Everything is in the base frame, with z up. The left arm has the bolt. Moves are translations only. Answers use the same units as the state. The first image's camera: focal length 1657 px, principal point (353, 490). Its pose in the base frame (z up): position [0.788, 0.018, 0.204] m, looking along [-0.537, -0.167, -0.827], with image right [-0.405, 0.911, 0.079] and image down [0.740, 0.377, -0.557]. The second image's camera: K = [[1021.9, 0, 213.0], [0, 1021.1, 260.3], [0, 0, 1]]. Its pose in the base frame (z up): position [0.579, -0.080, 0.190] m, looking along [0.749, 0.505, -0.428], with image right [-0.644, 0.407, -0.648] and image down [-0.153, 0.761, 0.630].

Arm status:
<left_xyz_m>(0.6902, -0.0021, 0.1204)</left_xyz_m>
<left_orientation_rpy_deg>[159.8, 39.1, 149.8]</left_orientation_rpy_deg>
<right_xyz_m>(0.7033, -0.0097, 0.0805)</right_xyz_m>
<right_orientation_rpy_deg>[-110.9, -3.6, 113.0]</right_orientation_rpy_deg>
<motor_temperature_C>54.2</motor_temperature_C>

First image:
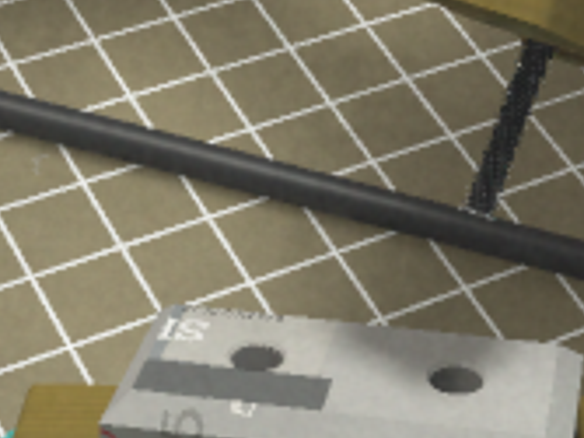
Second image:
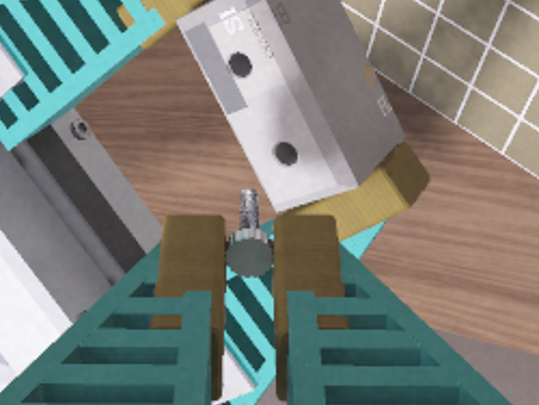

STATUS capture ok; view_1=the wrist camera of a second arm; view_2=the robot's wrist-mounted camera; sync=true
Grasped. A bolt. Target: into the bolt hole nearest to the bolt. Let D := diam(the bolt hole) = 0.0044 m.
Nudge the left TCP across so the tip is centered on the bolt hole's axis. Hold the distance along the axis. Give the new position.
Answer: (0.6913, -0.0026, 0.1206)

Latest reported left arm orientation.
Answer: [159.8, 39.1, 149.8]
